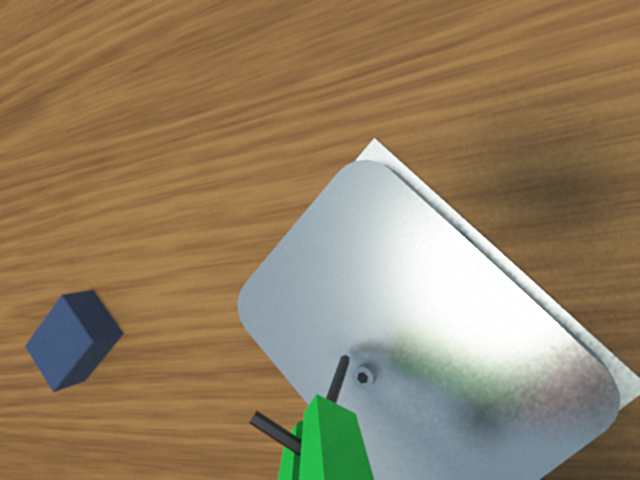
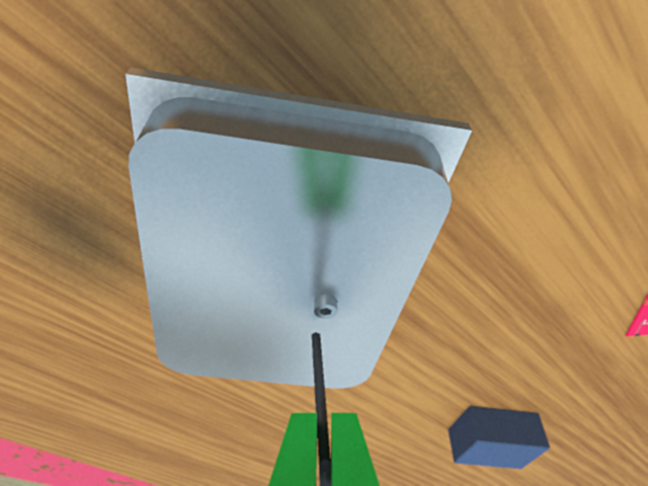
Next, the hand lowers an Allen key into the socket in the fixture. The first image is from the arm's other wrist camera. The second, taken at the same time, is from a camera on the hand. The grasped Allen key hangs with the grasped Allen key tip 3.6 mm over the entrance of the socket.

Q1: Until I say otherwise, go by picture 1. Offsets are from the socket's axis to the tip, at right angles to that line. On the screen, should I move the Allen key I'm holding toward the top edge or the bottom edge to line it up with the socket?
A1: bottom

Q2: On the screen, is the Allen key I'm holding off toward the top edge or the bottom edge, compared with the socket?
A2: top

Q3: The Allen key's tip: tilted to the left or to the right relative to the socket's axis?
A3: left

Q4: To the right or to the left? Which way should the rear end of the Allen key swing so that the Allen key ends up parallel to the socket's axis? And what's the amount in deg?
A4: 11 deg left

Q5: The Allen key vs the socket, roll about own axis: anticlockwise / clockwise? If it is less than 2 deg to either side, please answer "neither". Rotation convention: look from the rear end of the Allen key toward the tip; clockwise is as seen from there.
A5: anticlockwise

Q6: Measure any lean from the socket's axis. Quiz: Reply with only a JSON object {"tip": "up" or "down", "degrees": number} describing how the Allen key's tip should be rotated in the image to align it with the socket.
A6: {"tip": "down", "degrees": 12}

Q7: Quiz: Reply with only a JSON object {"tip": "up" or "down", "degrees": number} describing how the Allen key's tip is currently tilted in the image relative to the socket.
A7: {"tip": "up", "degrees": 12}

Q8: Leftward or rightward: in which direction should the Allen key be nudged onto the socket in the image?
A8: Rightward

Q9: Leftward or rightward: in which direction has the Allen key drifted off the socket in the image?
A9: Leftward
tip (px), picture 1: (345, 358)
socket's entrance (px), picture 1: (362, 378)
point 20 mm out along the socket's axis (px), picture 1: (340, 398)
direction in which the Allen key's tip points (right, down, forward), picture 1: [0.22, -0.23, 0.95]
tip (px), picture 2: (315, 335)
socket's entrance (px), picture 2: (325, 311)
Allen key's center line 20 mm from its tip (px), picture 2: (319, 383)
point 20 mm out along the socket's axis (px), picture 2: (325, 370)
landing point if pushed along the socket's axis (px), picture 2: (316, 326)
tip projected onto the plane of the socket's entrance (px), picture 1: (349, 356)
